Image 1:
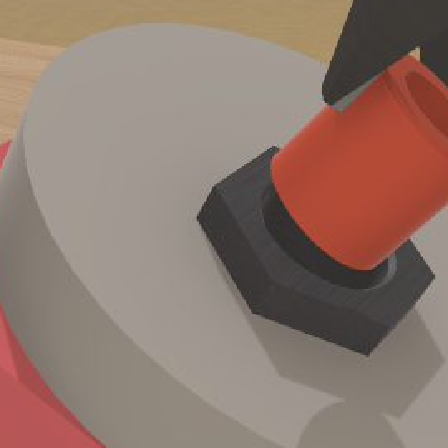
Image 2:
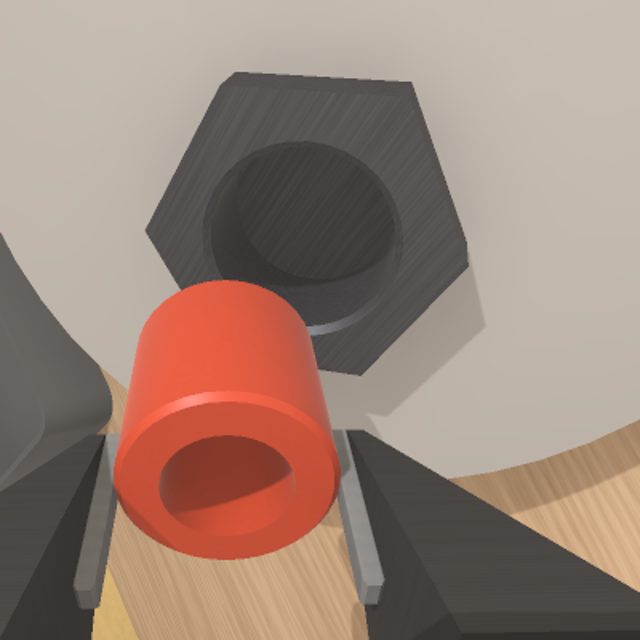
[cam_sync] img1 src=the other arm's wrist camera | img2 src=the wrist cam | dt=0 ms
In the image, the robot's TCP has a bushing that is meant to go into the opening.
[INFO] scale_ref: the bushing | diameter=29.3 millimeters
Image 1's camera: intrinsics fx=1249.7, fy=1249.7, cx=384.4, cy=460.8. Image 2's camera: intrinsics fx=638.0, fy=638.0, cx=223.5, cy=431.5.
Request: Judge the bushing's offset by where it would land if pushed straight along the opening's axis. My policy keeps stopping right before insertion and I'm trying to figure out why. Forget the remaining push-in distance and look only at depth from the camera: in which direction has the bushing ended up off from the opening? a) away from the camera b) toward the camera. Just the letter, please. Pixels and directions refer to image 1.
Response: b
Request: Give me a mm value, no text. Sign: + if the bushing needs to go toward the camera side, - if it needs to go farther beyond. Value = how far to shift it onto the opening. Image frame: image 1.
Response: -16.9
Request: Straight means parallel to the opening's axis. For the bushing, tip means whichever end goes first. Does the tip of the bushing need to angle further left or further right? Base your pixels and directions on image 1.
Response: Further right
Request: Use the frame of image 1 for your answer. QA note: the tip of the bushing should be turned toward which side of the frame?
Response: Right
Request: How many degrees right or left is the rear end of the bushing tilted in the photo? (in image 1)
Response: 13.4° right.
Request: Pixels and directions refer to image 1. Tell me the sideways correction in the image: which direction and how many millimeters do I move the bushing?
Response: Right, 3.0 mm
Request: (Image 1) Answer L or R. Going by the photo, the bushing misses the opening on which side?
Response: L
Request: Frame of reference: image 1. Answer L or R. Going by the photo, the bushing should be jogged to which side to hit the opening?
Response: R
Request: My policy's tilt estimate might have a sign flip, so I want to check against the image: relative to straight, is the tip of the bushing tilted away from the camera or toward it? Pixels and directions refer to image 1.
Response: The tip is tilted toward the camera.
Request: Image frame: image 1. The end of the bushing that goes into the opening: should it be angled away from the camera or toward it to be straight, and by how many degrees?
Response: Away from the camera, 7.4°
